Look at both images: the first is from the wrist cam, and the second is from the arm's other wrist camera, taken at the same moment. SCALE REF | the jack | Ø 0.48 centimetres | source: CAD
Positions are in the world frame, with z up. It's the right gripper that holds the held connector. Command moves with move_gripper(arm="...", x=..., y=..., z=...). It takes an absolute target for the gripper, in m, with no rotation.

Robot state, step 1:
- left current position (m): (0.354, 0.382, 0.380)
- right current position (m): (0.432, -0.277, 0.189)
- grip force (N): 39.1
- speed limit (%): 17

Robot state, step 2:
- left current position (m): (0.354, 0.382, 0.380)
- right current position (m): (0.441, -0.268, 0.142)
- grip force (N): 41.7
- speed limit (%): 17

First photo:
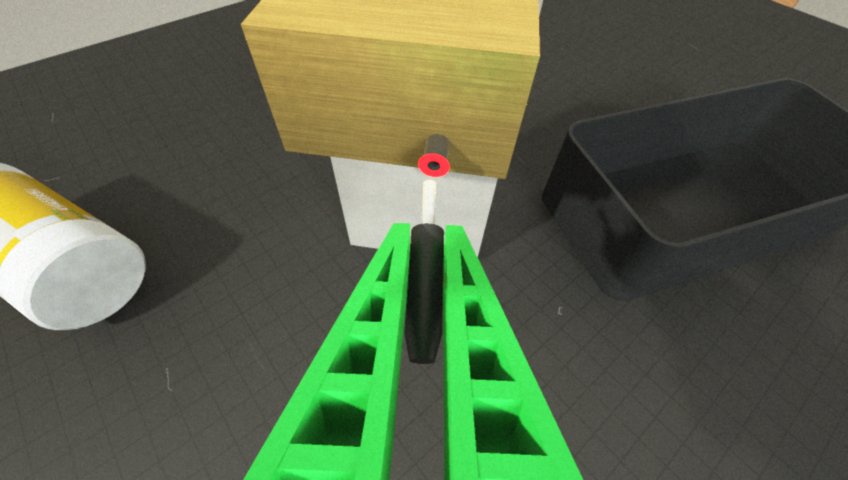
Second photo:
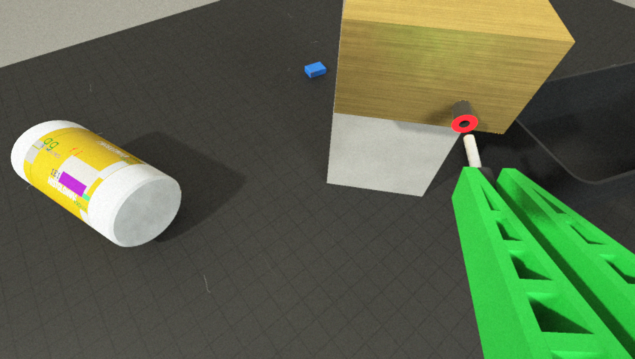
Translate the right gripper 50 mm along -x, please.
move_gripper(arm="right", x=0.391, y=-0.268, z=0.142)
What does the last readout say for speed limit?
17%
